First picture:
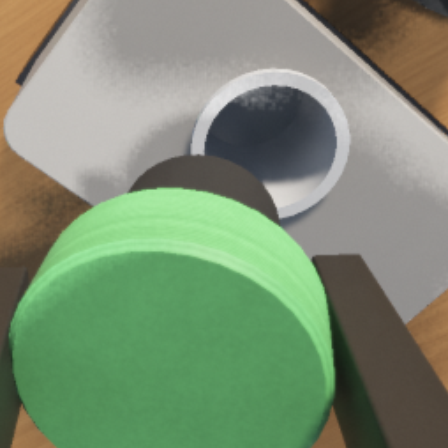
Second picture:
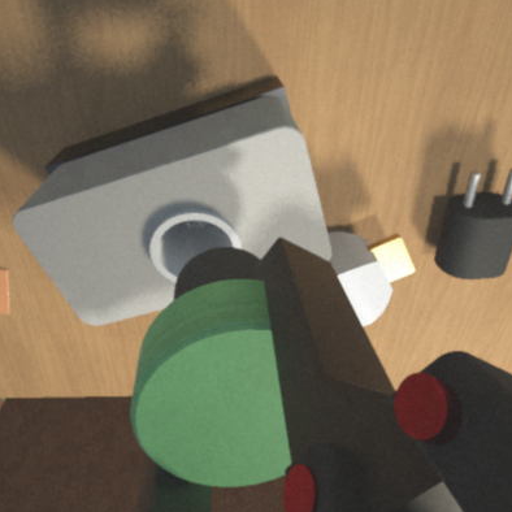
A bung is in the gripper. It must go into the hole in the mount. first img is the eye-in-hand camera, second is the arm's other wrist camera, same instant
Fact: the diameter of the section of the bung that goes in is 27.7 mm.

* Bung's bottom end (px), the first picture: (199, 228)
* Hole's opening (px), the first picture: (270, 149)
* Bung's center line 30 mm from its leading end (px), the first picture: (173, 343)
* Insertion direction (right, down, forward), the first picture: [-0.01, -0.47, 0.88]
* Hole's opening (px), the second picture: (195, 252)
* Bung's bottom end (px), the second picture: (224, 290)
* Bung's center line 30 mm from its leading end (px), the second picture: (237, 378)
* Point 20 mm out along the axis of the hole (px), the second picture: (192, 289)
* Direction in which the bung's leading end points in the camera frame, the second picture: [-0.10, -0.36, 0.93]
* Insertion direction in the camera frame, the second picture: [-0.02, -0.49, 0.87]
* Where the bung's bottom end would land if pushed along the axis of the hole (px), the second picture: (223, 219)
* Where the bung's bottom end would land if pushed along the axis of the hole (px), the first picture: (189, 146)
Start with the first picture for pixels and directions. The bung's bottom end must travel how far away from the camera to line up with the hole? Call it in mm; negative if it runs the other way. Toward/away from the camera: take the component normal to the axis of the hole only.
+5.7
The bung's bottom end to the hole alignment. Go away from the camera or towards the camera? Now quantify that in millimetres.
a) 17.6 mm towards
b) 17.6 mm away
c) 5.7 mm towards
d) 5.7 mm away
d
